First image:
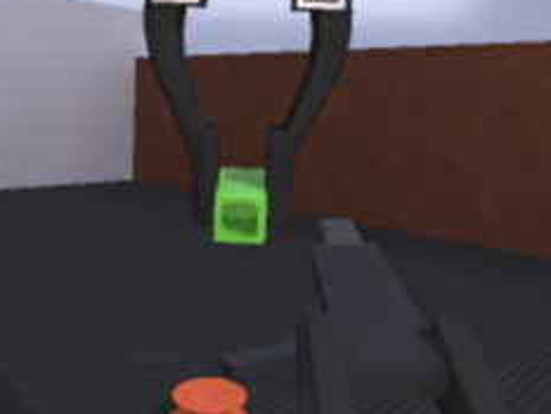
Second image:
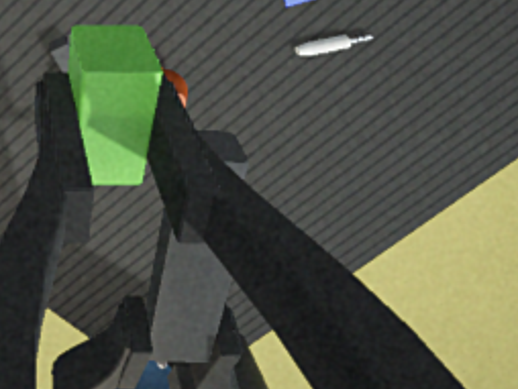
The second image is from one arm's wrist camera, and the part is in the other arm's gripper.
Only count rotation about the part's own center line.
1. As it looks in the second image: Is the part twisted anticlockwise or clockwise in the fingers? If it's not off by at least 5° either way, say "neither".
neither
